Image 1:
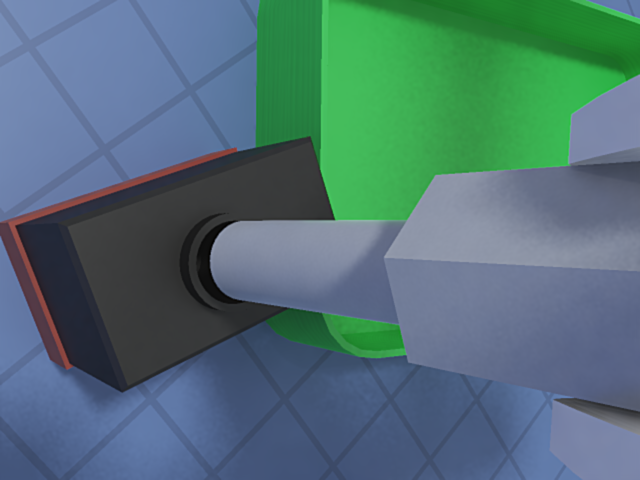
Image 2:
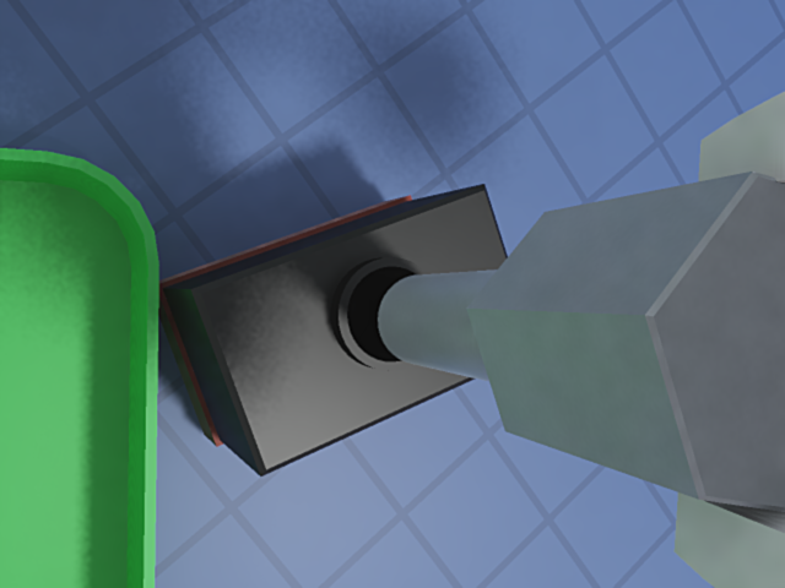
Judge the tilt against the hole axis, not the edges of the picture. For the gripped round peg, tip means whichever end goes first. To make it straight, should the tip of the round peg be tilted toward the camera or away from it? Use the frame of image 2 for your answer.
The tip should be tilted 4° toward the camera.
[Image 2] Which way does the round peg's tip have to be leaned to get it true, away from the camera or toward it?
Toward
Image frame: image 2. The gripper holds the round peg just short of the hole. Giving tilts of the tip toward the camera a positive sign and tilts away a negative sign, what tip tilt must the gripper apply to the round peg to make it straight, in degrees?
+4°
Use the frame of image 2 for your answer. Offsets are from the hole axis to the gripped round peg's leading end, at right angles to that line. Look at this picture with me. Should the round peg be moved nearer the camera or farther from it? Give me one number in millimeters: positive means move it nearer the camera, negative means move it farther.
+2.6 mm
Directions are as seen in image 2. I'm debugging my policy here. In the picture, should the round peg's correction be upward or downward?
Upward
